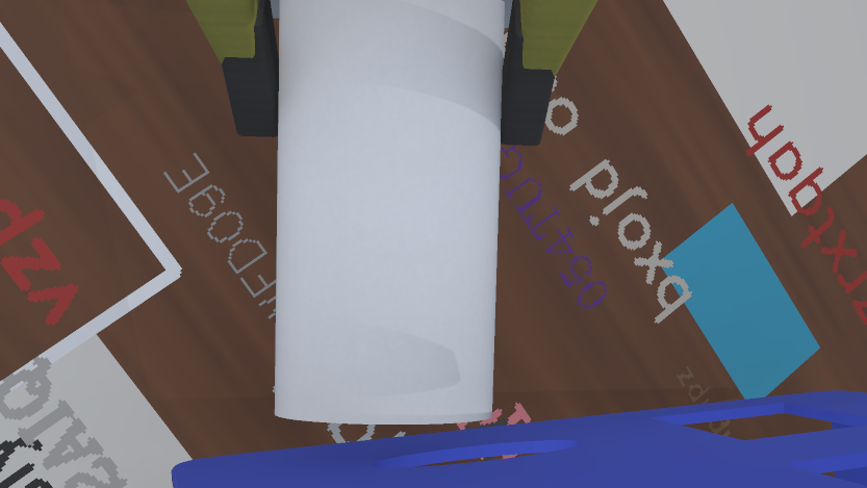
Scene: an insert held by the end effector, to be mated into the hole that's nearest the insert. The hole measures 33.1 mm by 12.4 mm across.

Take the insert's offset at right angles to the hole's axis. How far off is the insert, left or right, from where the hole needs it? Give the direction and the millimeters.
14 mm left

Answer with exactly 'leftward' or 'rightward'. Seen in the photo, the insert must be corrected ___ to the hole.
rightward

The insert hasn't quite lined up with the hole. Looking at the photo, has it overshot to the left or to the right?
It has overshot to the left.

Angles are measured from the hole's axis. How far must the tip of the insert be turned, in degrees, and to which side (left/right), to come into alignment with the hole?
4.4 degrees, right

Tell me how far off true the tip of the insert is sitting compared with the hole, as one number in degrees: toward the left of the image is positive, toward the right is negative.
4.4°

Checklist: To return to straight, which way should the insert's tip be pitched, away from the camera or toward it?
The tip should be pitched 5.1° toward the camera.

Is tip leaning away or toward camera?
away

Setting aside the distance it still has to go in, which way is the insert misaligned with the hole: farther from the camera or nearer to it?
Farther
